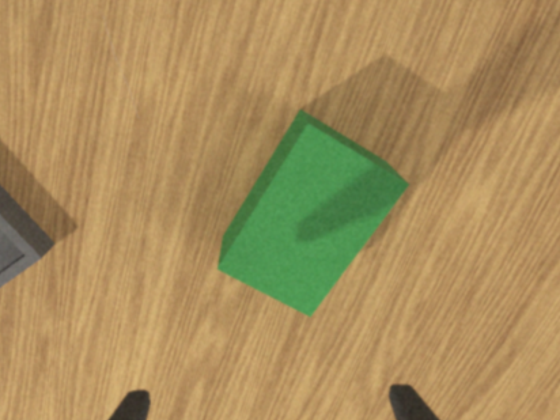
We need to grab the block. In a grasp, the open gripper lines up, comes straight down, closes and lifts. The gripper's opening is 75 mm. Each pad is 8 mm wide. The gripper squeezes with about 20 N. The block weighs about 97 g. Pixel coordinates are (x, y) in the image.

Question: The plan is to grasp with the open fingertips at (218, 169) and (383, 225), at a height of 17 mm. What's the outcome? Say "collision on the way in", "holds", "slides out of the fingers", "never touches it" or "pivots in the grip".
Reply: holds
